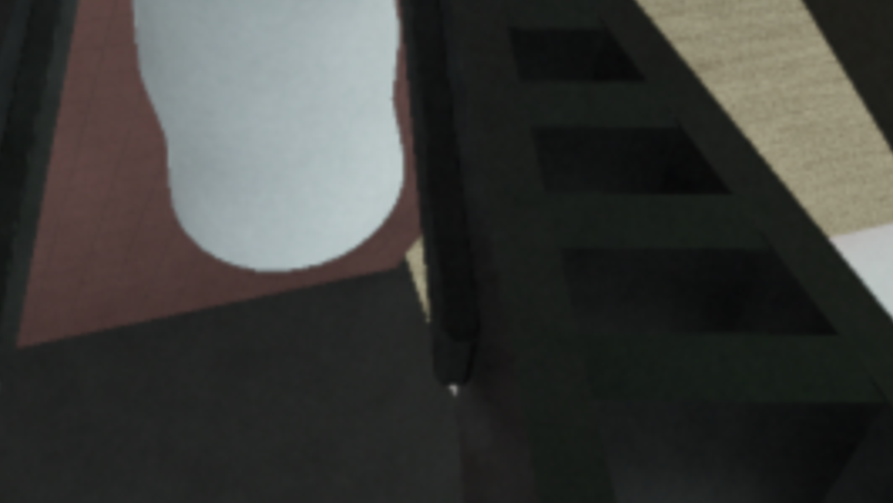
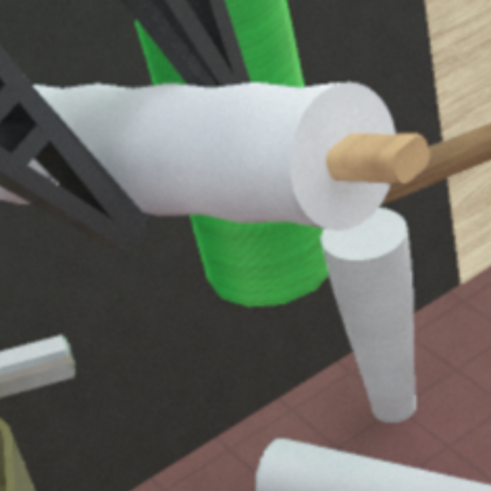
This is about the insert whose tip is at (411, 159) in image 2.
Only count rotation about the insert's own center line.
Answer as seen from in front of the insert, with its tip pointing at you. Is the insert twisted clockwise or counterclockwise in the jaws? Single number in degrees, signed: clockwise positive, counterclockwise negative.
17.2
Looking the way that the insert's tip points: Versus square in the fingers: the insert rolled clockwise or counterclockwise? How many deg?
Counterclockwise, 17.2°
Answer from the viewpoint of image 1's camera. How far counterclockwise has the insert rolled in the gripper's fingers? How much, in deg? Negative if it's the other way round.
17.2
